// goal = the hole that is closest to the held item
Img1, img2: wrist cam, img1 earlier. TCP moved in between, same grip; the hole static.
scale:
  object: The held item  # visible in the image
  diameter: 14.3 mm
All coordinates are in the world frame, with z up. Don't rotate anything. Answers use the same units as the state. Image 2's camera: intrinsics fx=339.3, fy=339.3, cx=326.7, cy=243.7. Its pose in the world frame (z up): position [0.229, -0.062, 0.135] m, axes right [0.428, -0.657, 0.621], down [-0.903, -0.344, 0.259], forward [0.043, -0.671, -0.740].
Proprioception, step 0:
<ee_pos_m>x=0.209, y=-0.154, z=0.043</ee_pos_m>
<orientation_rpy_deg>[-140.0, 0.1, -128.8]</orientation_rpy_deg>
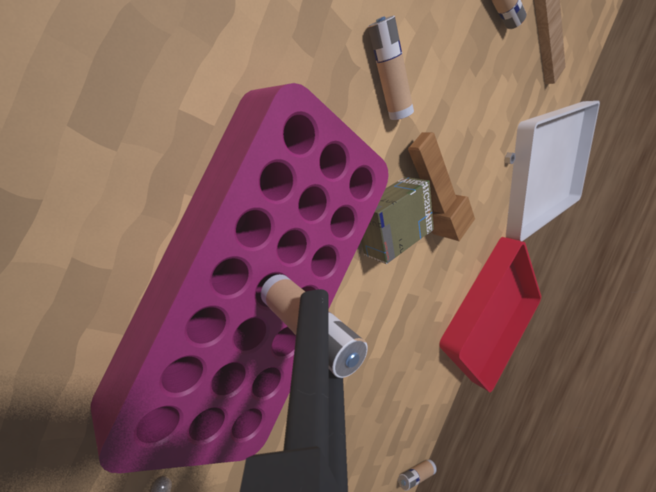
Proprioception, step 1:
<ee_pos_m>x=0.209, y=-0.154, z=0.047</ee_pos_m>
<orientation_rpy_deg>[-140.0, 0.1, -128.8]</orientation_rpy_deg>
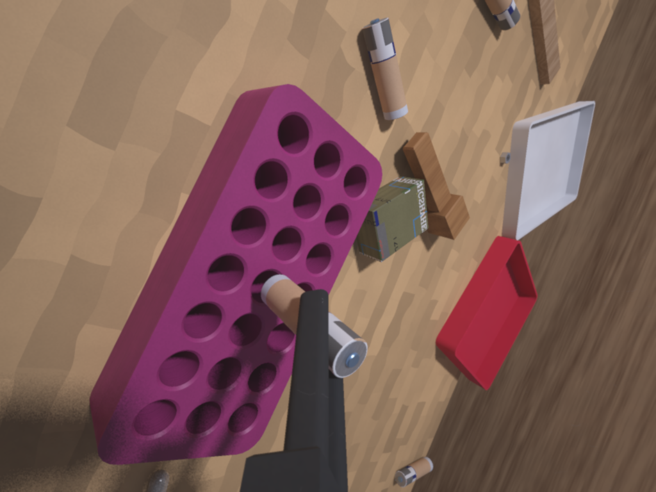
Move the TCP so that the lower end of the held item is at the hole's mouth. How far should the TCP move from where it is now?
x=-0.002, y=-0.002, z=-0.008
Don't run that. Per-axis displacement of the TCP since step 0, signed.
x=0.000, y=0.000, z=0.004
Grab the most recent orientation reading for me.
[-140.0, 0.1, -128.8]
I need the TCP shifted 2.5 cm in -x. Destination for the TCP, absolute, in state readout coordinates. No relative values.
x=0.184, y=-0.154, z=0.047
